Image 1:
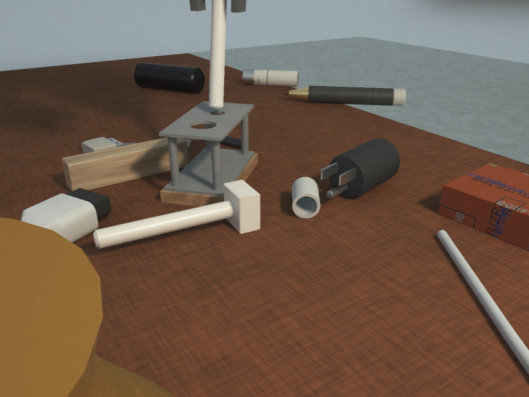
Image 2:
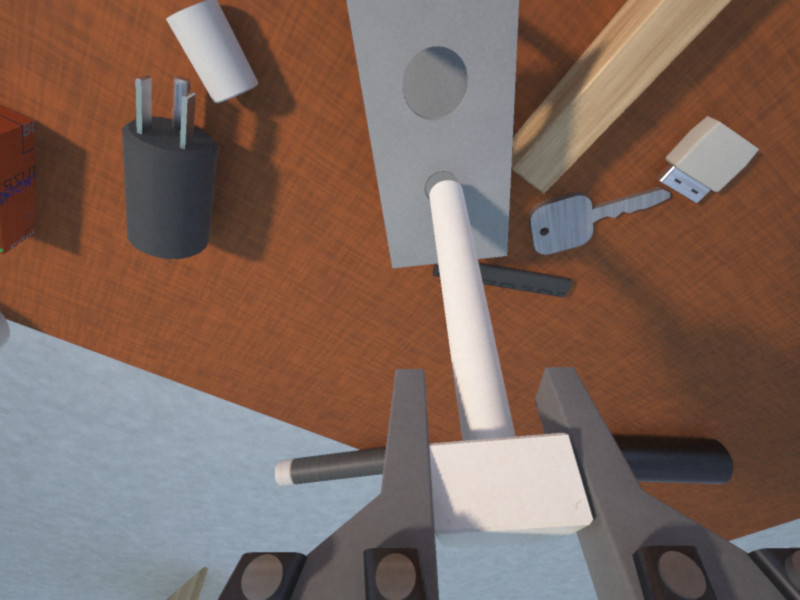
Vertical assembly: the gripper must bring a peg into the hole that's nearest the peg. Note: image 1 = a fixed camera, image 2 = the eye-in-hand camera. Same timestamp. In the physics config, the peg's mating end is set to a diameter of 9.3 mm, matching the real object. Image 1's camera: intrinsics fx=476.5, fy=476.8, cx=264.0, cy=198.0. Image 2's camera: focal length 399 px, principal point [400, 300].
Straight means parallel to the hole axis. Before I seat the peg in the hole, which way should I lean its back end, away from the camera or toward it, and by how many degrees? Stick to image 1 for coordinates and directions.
Toward the camera, by 14 degrees.
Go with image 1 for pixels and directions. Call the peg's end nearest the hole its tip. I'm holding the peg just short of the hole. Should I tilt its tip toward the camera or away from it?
Away from the camera.
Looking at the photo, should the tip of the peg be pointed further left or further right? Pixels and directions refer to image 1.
It should be pointed further right.
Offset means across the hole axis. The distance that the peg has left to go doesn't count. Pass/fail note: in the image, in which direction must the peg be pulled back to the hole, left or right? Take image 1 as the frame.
Right
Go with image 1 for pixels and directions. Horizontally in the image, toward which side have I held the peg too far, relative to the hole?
The left.
